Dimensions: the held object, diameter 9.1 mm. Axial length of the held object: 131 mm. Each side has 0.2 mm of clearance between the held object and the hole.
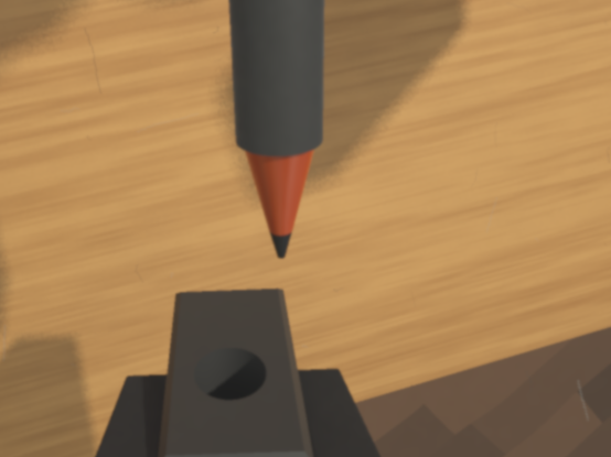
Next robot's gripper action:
Move the held object 6.6 mm left and 2.8 mm to the far side. Then slide it straight in.
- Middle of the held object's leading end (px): (281, 256)
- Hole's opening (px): (230, 372)
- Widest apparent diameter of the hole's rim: 72 px
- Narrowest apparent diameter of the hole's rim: 52 px
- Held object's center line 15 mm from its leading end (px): (278, 134)
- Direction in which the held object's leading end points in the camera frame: [0.06, 0.92, 0.38]
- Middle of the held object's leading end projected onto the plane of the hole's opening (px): (281, 388)
